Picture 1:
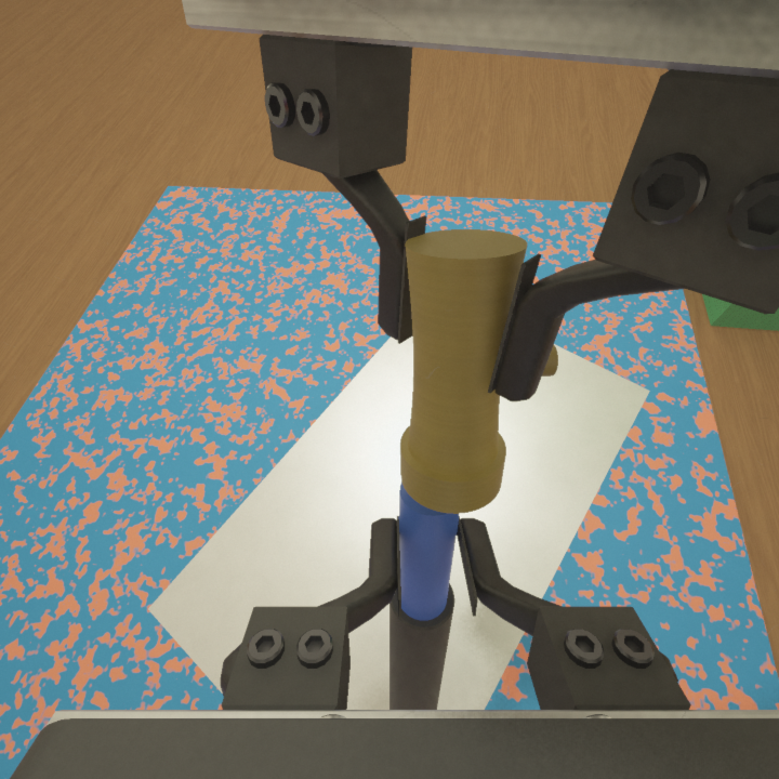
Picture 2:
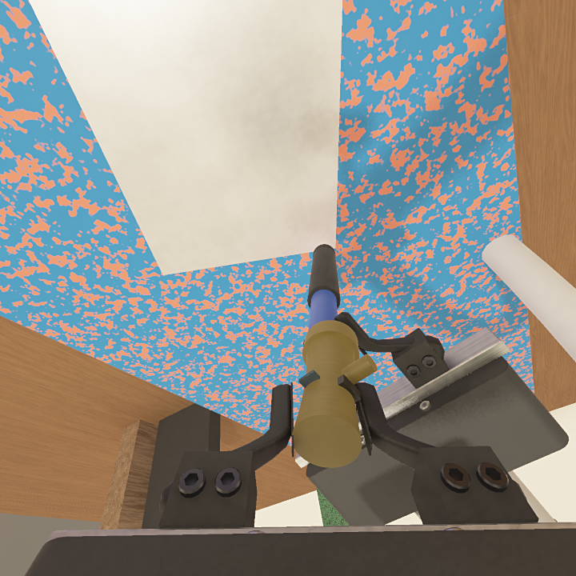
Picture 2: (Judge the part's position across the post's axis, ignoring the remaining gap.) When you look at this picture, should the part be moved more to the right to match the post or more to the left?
left
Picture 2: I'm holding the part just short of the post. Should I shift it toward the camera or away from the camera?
I should shift it away from the camera.
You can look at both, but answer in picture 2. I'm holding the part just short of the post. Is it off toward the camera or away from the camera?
It's off toward the camera.
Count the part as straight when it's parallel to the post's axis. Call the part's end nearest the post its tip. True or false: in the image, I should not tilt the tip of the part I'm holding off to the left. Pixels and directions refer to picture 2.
False
